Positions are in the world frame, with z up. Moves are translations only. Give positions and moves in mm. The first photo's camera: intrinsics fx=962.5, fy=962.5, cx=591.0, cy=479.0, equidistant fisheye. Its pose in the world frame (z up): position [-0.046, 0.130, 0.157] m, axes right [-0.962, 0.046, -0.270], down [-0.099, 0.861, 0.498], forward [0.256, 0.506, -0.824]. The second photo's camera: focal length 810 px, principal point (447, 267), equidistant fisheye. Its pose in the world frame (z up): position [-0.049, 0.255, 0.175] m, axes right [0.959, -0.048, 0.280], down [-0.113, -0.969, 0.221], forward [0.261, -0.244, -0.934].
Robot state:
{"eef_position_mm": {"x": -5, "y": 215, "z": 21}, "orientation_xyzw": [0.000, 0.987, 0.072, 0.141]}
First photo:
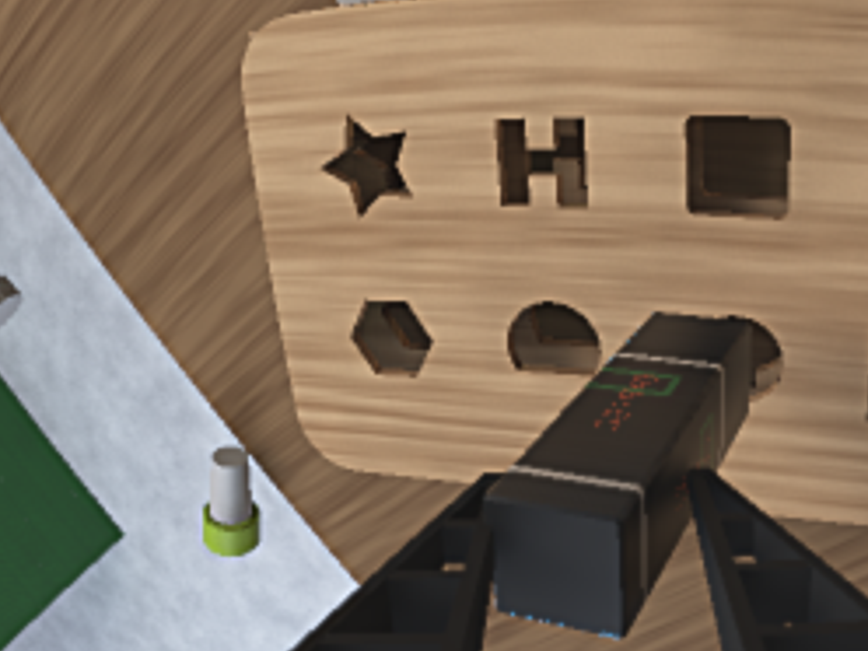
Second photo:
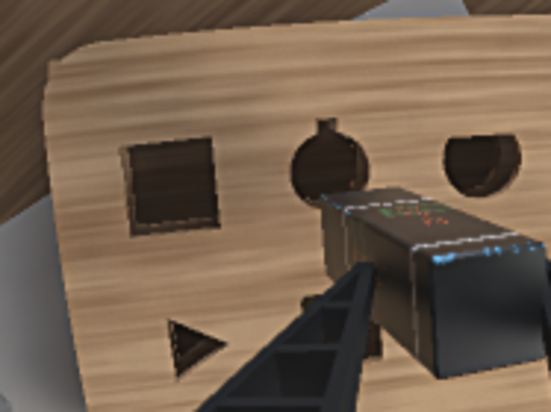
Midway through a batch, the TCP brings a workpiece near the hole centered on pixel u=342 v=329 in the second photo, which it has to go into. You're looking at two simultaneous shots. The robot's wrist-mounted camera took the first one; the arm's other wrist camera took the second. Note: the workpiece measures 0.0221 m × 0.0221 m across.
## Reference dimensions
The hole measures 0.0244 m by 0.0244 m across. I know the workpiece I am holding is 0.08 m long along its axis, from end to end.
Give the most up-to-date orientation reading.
[0.000, 0.987, 0.072, 0.141]

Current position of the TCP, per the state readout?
{"x": -5, "y": 215, "z": 21}
